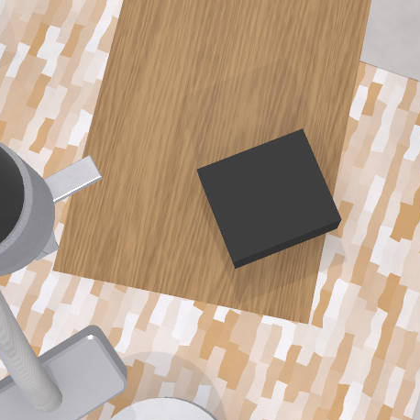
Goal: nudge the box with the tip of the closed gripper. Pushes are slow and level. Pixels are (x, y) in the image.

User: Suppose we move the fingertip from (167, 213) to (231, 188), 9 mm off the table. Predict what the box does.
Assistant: It slides, and turns clockwise by about 15° (seen from above).
